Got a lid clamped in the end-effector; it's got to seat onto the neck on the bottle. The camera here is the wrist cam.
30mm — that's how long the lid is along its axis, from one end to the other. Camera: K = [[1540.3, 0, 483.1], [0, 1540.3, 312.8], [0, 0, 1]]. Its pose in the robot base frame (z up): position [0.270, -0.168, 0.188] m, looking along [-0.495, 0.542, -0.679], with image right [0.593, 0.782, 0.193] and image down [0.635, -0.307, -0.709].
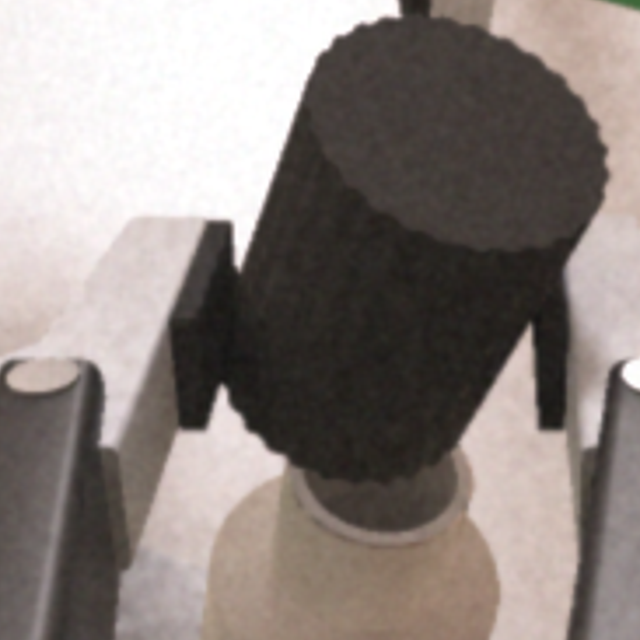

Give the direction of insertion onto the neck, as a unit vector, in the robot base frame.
[0.00, 0.00, -1.00]
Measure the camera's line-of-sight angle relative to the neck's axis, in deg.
41°
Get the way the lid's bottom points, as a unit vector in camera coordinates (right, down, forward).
[-0.33, 0.59, 0.73]
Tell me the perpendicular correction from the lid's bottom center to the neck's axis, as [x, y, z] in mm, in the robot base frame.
[3.2, 3.4, 0.0]
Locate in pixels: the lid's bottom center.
(347, 369)
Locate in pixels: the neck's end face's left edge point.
(287, 451)
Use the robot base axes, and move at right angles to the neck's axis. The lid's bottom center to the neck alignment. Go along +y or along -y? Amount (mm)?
+y, 3.4 mm
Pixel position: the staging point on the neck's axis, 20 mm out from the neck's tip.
(417, 313)
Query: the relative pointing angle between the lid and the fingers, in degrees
68°
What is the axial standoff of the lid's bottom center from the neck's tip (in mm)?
11.9 mm
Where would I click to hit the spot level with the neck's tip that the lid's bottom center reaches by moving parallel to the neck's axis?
(330, 459)
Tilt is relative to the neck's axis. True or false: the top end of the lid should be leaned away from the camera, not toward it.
True
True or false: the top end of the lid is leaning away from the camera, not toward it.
False
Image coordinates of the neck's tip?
(380, 470)
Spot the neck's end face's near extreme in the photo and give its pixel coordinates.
(366, 545)
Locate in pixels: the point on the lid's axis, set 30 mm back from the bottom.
(461, 127)
